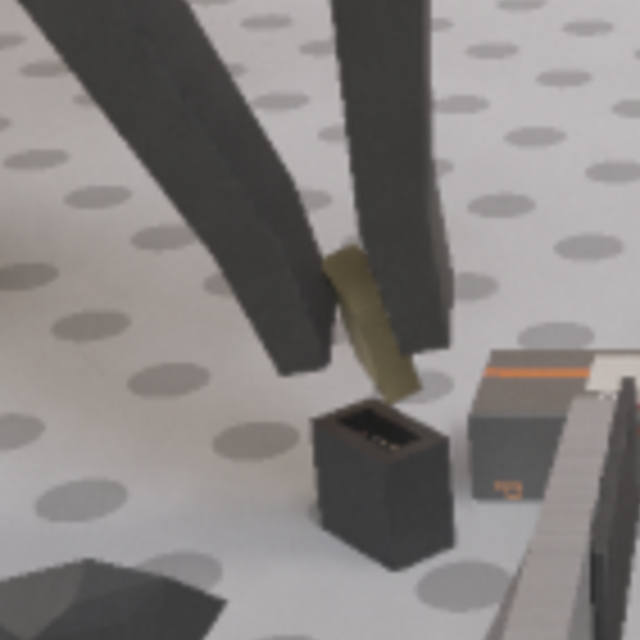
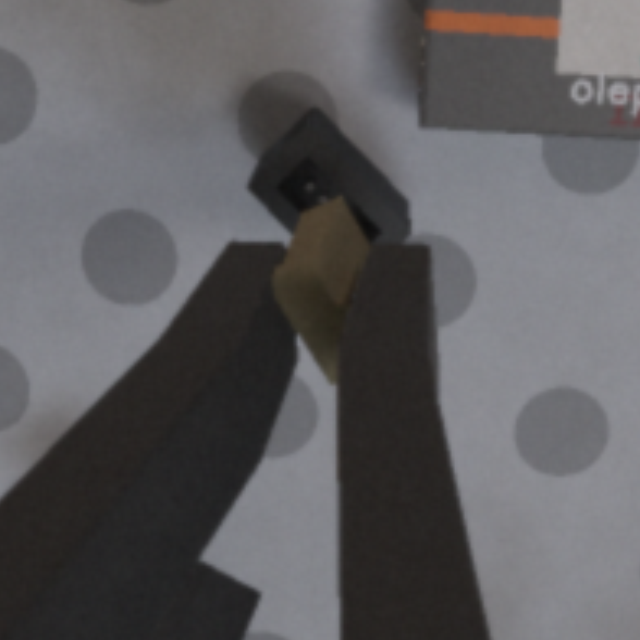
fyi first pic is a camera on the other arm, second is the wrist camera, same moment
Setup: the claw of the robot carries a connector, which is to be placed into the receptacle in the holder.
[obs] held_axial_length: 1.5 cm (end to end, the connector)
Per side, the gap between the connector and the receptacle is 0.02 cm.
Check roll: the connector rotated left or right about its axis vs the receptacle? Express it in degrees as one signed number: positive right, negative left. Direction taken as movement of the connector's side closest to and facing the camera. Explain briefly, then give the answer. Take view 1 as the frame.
Across its leading end, its midline runs from [372, 383] to [406, 367]
Matched to the receptacle, that would run from [375, 385] to [404, 364]
So it's rolled about 17° left
Final answer: -17

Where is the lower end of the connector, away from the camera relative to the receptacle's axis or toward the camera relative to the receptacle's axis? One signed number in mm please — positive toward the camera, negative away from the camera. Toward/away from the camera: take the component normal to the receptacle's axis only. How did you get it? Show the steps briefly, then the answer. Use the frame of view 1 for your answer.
View 1: leading end at [389, 375], receptacle at [378, 429]
View 2: leading end at [348, 247], receptacle at [329, 209]
Let g be the gap along the axis, d the offset away from view 1's camera, and s the offset to the right in view 1
s ≈ 1.8 mm
In view 1 it looks 6.2 mm out along the axis: 0.89 g + 0.45 d = 6.2
In view 2 it looks 3.4 mm out along the axis: 0.21 g - 0.91 d - 0.35 s = 3.4
Solving: g = 8.2 mm, d = -2.5 mm
Final answer: +2.5

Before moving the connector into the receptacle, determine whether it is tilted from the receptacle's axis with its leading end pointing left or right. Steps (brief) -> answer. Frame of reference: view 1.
Leading end at [389, 375]
10 mm back along its center line: [366, 311]
If it were straight, that would be at [383, 298]
The difference has a component of 17.5 px left
At about 8.75 px/mm, that's 17.5 / 8.75 = 2.0 mm
Its back end leans asin(2.0 / 10) = 12° that way, so its leading end points right
Final answer: Right

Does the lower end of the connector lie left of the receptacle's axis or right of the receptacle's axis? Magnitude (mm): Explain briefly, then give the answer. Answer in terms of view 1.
Leading end at [389, 375], receptacle at [378, 429]
Gap along the axis ≈ 8.3 mm
Pushed straight in, it lands at [394, 437]
Its miss has a component of 15.5 px right
Scale that way ≈ 8.42 px/mm
Offset = 15.5 / 8.42 = 1.8 mm
Final answer: 1.8 mm right

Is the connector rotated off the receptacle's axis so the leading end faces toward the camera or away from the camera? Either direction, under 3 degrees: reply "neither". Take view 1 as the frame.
Away

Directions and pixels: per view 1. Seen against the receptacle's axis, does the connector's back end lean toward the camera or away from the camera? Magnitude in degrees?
14 degrees toward

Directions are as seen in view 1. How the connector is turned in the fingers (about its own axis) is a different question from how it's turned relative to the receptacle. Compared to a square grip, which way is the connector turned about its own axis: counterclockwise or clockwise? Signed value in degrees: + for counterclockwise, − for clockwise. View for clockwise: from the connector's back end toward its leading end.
+25
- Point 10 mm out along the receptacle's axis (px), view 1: [372, 354]
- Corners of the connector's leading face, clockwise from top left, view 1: [356, 359], [390, 343], [424, 391], [389, 408]
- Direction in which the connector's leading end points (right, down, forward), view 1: [0.15, 0.75, 0.64]
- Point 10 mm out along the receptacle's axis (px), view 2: [325, 230]
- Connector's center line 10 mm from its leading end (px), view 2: [330, 297]
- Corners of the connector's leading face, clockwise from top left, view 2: [303, 211], [341, 195], [393, 283], [355, 298]
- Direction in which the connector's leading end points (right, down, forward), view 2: [0.00, -0.42, 0.91]
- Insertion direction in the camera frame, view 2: [-0.17, -0.17, 0.97]
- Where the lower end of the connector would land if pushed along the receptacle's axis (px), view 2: [350, 229]

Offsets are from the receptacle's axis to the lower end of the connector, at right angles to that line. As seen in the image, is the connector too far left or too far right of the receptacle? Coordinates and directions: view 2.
Too far right

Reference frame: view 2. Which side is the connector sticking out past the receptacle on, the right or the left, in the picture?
right
